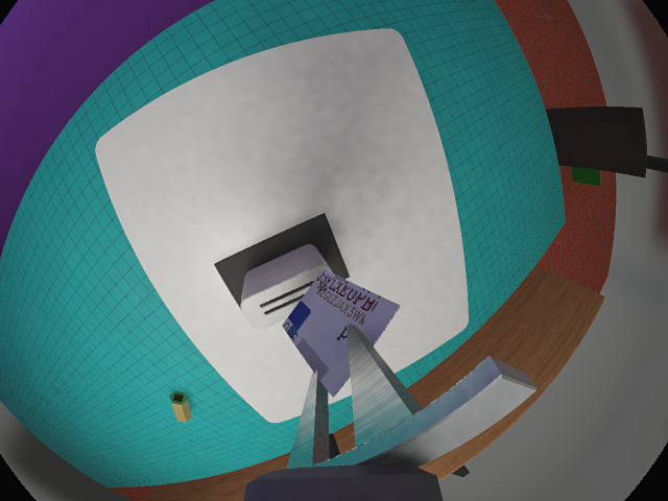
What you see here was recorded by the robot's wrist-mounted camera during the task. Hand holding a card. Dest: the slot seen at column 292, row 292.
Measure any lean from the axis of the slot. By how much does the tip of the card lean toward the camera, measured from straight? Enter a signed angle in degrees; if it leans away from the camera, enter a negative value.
-5.7°
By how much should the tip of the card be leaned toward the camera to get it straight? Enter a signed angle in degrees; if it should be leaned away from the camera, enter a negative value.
5.7°
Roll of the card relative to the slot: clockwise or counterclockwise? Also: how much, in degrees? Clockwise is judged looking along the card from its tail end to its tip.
25.0° counterclockwise
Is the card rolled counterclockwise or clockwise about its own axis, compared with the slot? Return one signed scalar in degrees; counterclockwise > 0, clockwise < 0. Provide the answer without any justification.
25.0
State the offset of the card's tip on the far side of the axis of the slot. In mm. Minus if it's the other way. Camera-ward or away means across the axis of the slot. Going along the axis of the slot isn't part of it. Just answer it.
3.2
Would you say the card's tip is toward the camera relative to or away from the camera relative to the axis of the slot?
Away
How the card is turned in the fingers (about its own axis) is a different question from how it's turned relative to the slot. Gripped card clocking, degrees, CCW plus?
-14.0°
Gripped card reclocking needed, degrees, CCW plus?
+14.0°
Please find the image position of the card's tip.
(302, 297)
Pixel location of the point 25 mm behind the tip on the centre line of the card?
(315, 309)
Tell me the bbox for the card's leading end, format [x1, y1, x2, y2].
[282, 270, 323, 324]
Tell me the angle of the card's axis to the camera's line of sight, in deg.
27.5
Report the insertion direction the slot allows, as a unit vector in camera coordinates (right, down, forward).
[-0.25, -0.25, 0.93]
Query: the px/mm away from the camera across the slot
1.1
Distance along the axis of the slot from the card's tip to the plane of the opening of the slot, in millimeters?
6.6 mm
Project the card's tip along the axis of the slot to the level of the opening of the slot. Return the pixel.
(301, 293)
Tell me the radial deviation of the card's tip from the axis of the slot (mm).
7.2
